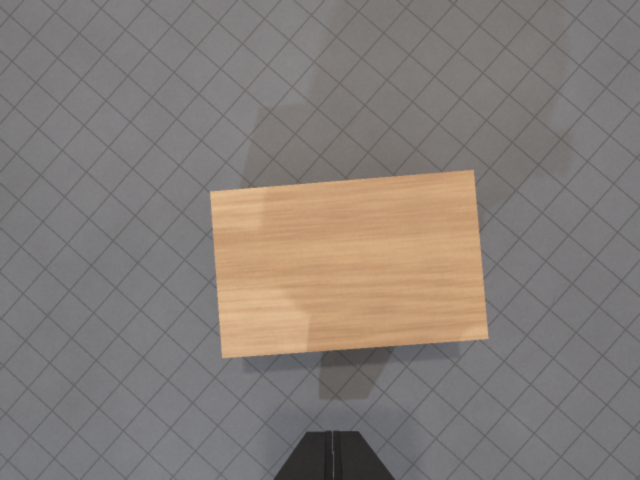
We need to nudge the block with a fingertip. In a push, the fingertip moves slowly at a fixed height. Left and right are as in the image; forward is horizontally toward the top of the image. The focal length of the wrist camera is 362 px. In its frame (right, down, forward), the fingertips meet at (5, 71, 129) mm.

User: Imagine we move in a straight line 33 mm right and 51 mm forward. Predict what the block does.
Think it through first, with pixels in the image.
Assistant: The push goes from (332, 440) to (424, 296).
In the image, it goes mostly up.
The center of mass is at (345, 262).
The push's line passes right of the center of mass.
Pushing up, right of the center of mass, turns it counterclockwise.
Answer: It slides, and turns counterclockwise by about 25° (seen from above).

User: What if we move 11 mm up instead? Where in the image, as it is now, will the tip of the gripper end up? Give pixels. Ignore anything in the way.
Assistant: (333, 458)
